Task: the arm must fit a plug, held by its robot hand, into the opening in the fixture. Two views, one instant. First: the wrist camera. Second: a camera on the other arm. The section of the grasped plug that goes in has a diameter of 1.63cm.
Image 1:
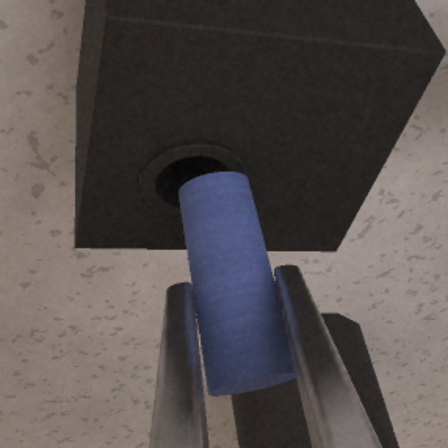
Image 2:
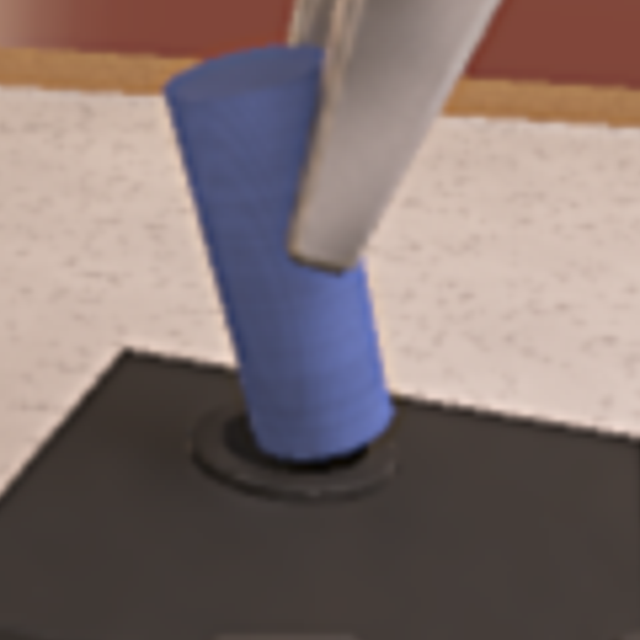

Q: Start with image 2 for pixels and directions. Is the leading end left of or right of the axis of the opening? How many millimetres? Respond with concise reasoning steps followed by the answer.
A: Leading end at (323, 421), opening at (293, 440)
Gap along the axis ≈ 4.3 mm
Pushed straight in, it lands at (319, 456)
Its miss has a component of 27.9 px right
Scale that way ≈ 8.95 px/mm
Offset = 27.9 / 8.95 = 3.1 mm
Answer: 3.1 mm right

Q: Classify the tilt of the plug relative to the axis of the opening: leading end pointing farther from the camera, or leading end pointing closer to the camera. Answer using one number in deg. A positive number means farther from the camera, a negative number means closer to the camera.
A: 5

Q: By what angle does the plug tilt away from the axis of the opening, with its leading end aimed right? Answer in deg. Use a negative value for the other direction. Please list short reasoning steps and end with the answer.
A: Leading end at (323, 421)
30 mm back along its center line: (266, 169)
If it were straight, that would be at (351, 159)
The difference has a component of 83.7 px left
At about 9.54 px/mm, that's 83.7 / 9.54 = 8.8 mm
Its rear end leans asin(8.8 / 30) = 17° that way, so its leading end points right
Answer: 17

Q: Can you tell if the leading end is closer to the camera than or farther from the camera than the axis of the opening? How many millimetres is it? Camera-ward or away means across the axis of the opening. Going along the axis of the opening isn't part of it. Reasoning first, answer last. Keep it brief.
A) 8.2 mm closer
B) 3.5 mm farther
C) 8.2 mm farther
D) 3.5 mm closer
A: Image 2: leading end at (323, 421), opening at (293, 440)
Image 1: leading end at (213, 187), opening at (193, 183)
Let g be the gap along the axis, d the offset away from image 2's camera, and s the offset to the right in image 2
s ≈ 3.1 mm
In image 2 it looks 2.4 mm out along the axis: 0.91 g + 0.42 d = 2.4
In image 1 it looks 4.0 mm across the axis (right is positive): -0.99 d + 0.16 s = 4.0
Solving: g = 4.3 mm, d = -3.5 mm
Answer: D
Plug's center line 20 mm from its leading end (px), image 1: (231, 277)
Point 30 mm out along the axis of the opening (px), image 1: (211, 300)
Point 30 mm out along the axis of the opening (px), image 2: (319, 186)
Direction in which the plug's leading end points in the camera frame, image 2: [0.22, 0.93, 0.30]
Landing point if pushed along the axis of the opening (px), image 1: (210, 172)

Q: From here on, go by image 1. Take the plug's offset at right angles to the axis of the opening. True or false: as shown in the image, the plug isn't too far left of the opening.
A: True

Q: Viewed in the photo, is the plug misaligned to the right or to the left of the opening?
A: Right
